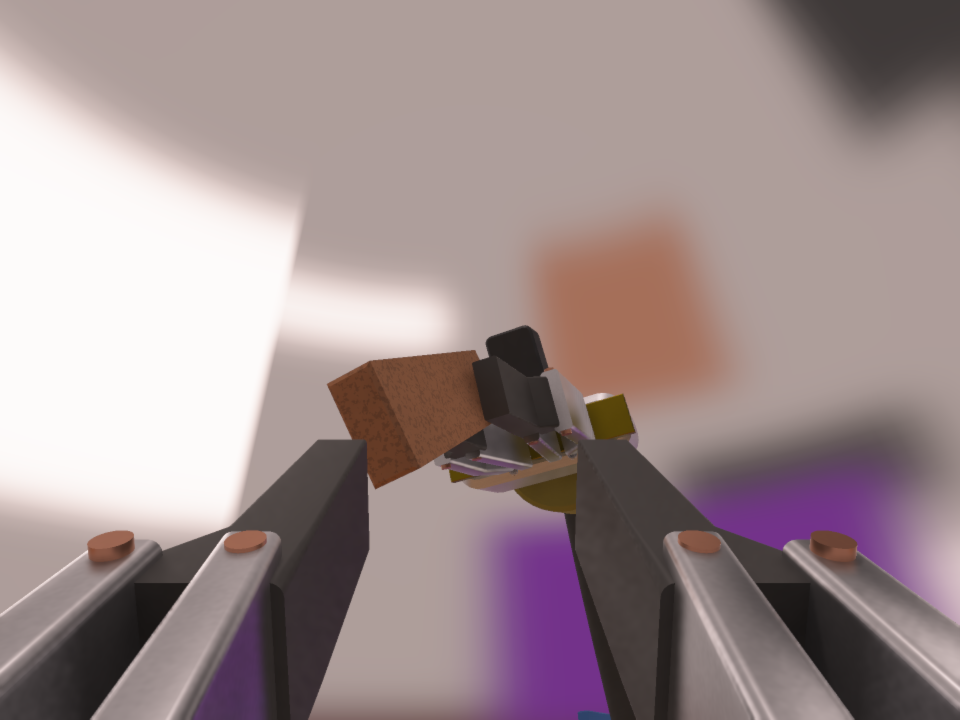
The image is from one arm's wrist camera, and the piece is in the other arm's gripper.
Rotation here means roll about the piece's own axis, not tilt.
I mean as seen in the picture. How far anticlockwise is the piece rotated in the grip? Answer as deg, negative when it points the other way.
+9
